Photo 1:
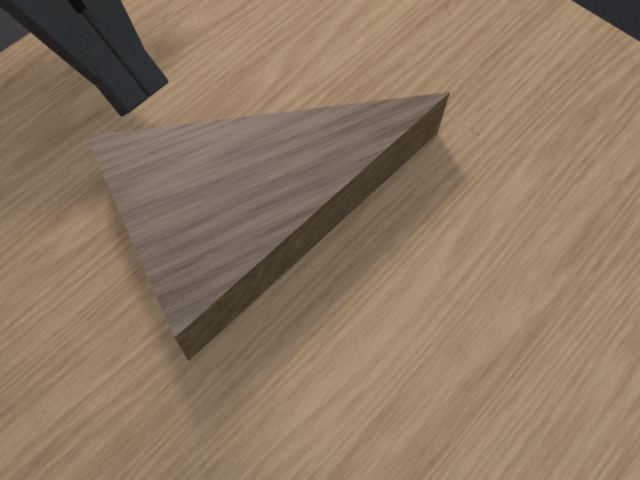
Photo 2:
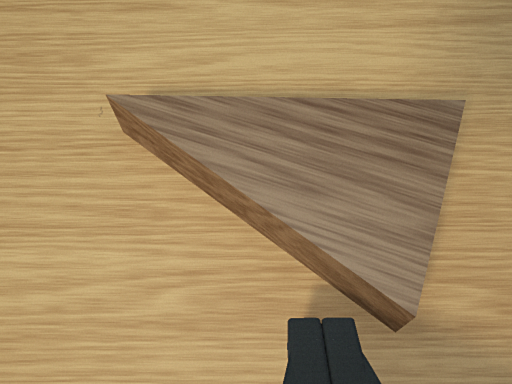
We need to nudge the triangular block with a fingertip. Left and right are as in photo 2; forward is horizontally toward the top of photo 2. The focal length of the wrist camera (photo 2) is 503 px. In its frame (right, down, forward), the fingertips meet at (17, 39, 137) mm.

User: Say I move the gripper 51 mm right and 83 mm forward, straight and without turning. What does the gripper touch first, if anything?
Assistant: The triangular block

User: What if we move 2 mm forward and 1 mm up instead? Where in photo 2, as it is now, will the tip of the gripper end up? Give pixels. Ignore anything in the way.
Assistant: (320, 327)

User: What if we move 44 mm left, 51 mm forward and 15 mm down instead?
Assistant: (178, 191)

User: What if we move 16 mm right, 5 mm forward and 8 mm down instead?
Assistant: (369, 321)

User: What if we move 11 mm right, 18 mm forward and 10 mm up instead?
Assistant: (362, 260)
